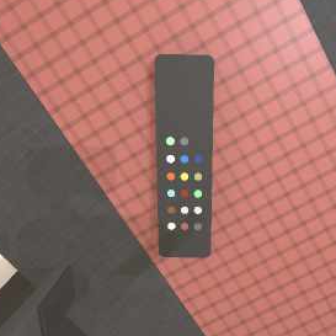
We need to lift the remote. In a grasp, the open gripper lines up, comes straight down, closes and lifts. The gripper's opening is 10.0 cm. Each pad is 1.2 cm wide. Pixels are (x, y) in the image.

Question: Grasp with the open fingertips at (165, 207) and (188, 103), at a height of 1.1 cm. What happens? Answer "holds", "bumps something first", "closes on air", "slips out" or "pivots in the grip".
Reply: bumps something first
